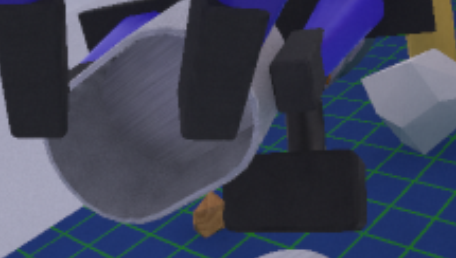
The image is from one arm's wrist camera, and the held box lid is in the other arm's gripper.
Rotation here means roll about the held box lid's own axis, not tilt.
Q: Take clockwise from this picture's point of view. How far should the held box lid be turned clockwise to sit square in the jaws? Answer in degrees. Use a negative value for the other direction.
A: 25
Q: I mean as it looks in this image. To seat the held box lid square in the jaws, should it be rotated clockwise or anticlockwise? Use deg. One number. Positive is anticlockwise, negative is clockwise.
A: -25
